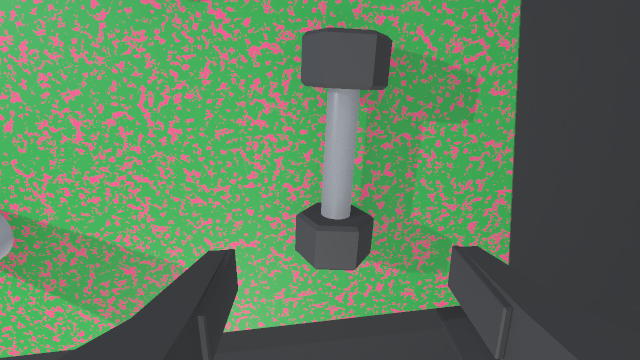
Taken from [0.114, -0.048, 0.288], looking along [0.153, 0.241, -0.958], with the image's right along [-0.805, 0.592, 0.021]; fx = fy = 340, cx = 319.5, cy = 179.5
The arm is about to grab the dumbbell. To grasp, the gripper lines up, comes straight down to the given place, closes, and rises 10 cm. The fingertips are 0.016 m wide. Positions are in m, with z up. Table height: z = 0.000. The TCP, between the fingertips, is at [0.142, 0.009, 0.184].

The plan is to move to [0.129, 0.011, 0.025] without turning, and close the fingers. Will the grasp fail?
No
